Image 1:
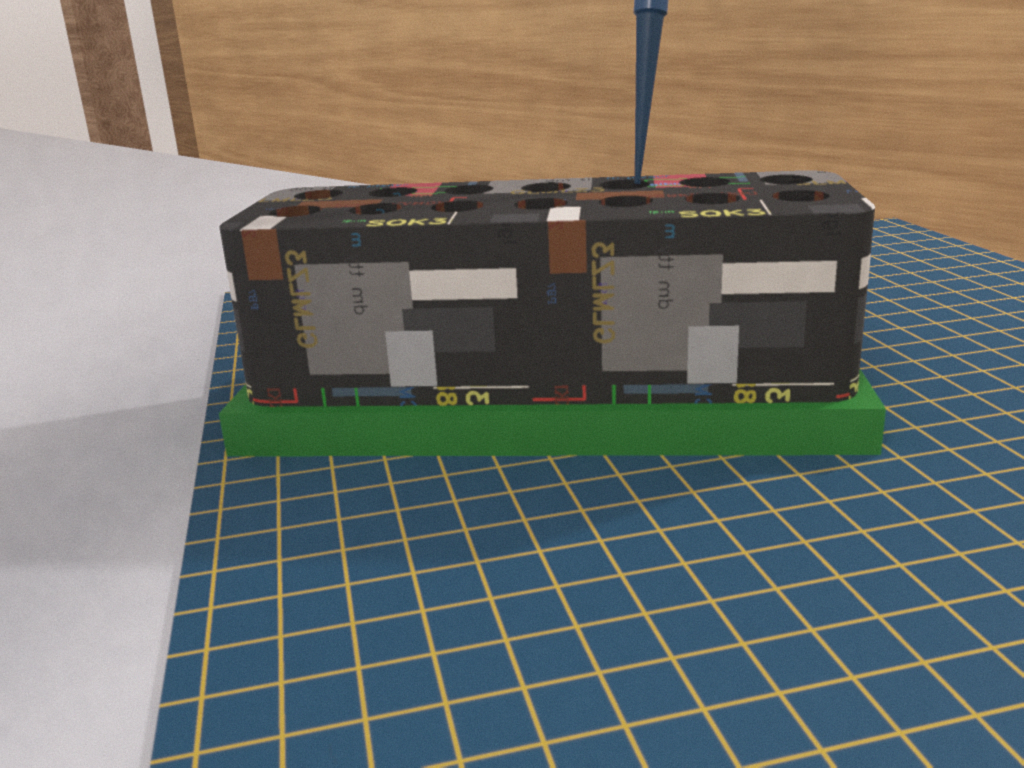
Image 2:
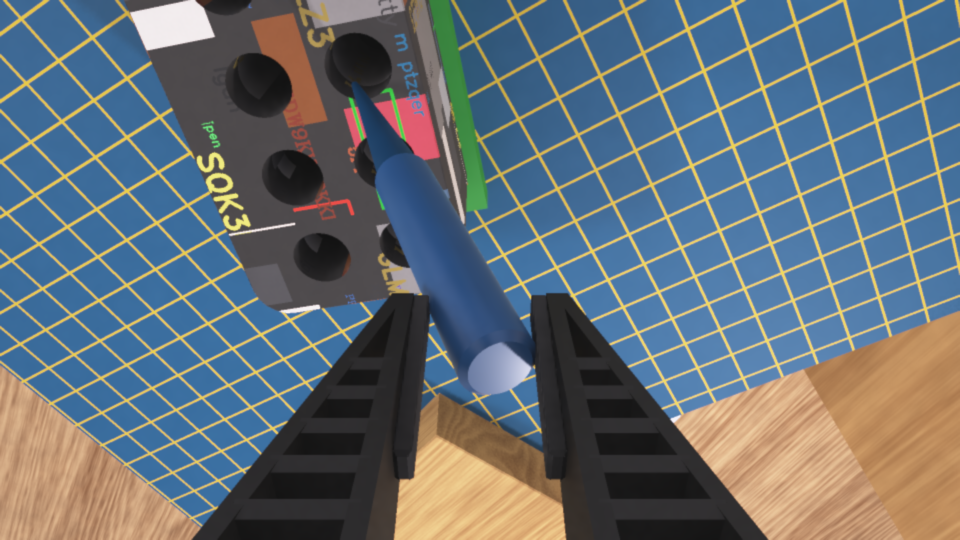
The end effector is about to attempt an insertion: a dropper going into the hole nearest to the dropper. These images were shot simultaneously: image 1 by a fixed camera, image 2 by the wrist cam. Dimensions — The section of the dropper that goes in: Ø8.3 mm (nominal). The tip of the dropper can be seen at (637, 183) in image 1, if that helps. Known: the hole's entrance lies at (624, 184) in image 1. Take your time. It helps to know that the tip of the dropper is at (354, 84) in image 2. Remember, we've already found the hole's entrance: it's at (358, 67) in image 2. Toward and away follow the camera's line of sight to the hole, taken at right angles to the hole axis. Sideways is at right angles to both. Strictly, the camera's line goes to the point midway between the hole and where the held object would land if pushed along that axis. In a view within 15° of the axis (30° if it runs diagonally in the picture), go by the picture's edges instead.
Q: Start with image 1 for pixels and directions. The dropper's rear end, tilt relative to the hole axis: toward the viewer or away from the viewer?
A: Away
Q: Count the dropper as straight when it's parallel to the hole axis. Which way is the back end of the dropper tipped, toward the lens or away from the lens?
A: Away from the lens
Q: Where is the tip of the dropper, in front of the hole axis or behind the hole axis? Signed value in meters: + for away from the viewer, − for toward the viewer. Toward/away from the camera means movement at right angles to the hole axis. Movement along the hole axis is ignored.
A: -0.0018
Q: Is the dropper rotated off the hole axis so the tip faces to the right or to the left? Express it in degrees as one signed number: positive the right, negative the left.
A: -5
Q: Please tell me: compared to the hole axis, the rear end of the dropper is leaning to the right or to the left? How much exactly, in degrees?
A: Right, 5 degrees
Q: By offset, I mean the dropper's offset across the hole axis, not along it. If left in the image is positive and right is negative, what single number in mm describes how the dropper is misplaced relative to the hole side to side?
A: -3.8 mm
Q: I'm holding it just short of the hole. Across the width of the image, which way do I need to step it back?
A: To the left.
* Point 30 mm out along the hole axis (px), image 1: (624, 83)
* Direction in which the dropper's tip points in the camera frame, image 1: [-0.07, 0.99, 0.10]
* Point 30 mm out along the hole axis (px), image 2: (335, 112)
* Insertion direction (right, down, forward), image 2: [0.00, -0.54, 0.84]
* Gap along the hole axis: 0.0004 m
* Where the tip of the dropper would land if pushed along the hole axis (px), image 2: (355, 84)
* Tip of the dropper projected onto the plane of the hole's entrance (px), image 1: (637, 185)
